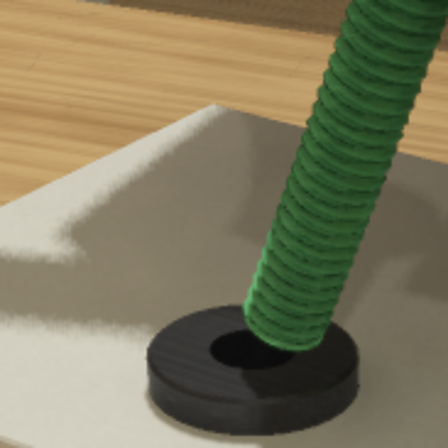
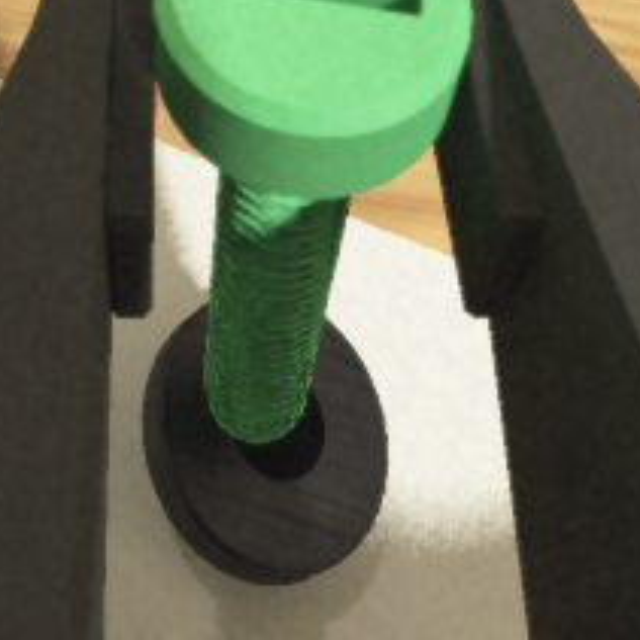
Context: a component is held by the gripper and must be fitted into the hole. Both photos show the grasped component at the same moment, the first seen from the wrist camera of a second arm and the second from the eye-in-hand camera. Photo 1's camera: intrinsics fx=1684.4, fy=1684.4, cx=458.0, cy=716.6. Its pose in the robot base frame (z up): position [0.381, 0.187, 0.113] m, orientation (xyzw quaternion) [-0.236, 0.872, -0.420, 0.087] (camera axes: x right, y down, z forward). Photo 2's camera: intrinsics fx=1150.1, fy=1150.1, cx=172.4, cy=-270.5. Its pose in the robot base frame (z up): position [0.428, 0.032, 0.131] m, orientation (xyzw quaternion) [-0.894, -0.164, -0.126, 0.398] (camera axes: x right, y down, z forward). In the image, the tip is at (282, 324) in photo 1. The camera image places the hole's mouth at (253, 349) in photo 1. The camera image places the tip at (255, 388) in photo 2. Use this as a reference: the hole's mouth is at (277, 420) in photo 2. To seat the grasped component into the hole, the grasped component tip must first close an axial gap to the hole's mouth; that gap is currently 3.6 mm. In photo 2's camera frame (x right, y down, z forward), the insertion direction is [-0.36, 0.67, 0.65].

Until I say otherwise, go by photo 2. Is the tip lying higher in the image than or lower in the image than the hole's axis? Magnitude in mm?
1.0 mm higher

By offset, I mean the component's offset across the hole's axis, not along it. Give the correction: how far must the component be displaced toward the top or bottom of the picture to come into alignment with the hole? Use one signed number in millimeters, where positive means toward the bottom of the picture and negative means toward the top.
+1.0 mm

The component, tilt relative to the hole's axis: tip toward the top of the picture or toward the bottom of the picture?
down

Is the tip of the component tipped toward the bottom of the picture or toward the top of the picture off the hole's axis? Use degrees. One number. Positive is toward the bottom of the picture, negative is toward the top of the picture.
3

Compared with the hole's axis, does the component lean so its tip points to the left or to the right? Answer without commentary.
right
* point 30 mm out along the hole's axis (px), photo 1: (241, 21)
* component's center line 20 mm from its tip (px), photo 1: (350, 140)
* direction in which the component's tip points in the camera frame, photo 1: [-0.36, 0.61, 0.70]
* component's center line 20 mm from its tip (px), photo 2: (271, 271)
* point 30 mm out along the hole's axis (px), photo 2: (478, 285)
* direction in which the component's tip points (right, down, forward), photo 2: [-0.01, 0.76, 0.65]
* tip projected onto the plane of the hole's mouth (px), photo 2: (236, 401)
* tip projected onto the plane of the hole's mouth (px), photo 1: (283, 360)

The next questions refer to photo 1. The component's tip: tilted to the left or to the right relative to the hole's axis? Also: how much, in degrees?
17° left
